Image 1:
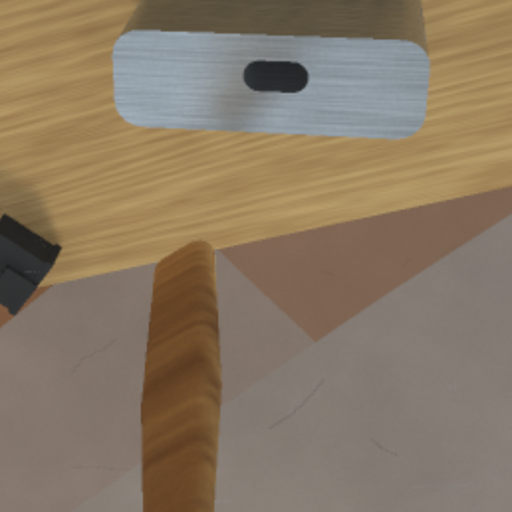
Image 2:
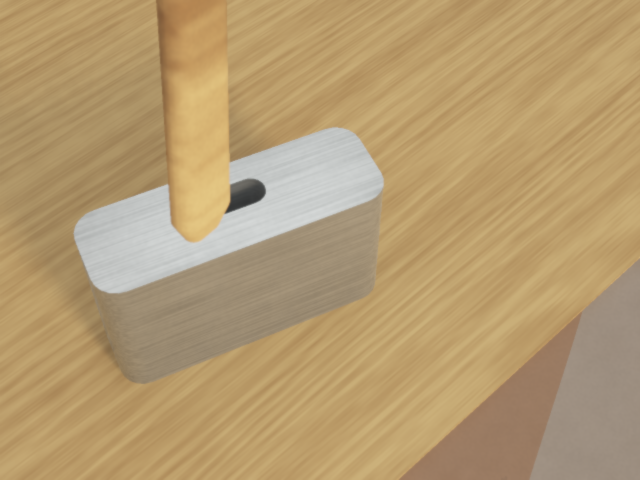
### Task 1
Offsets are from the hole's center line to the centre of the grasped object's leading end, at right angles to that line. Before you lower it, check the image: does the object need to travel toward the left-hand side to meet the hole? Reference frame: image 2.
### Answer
No

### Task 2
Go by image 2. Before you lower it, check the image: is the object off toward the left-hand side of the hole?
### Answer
Yes

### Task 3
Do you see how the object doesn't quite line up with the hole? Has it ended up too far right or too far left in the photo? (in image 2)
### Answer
It's ended up too far left.

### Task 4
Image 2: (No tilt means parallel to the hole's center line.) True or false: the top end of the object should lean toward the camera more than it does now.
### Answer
True

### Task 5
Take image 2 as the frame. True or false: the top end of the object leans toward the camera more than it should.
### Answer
False

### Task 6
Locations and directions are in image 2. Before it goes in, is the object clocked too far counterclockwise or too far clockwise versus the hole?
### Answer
counterclockwise

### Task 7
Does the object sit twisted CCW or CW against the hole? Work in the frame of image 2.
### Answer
It sits twisted 31° CCW.

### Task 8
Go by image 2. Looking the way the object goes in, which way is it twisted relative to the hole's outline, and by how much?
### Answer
Counterclockwise, 31°

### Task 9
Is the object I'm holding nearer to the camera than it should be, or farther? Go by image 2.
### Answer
It's nearer than it should be.

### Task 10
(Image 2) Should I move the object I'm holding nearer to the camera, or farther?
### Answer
I should move it farther.

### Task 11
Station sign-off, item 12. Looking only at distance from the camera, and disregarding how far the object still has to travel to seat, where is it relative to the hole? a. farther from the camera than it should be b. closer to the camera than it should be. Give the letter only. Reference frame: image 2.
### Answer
b

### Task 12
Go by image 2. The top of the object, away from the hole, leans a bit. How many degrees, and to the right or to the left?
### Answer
5° to the right
